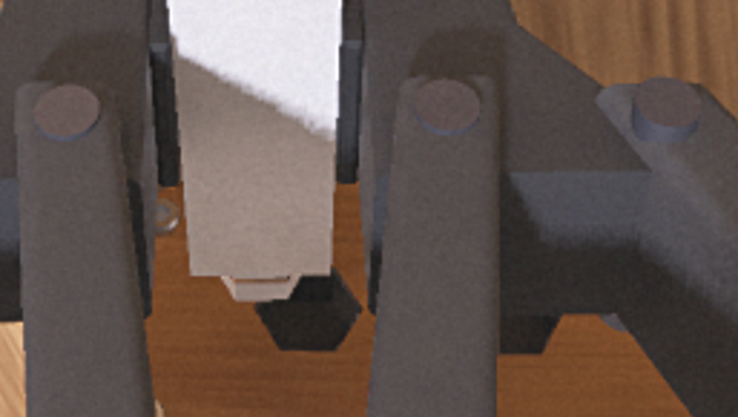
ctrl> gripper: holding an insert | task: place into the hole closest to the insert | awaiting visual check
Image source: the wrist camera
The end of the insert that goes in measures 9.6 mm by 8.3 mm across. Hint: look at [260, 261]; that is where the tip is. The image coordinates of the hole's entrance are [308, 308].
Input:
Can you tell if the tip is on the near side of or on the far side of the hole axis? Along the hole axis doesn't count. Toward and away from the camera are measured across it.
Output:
near side

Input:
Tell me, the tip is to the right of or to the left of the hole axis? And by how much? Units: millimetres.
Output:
4.6 mm left

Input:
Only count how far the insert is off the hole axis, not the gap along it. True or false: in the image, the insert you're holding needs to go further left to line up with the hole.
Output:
False

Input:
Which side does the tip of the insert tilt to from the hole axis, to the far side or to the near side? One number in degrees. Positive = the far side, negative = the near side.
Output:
5.8

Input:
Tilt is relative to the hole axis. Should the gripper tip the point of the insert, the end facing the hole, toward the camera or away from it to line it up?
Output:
Toward the camera

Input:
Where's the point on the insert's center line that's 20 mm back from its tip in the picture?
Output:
[258, 144]

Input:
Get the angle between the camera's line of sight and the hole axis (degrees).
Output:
33.0

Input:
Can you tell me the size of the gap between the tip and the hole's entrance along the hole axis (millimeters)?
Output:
9.8

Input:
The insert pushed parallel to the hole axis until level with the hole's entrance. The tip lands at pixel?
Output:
[261, 319]

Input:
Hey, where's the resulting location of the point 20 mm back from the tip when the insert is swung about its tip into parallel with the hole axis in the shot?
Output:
[258, 125]

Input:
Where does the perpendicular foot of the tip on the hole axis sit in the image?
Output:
[309, 249]
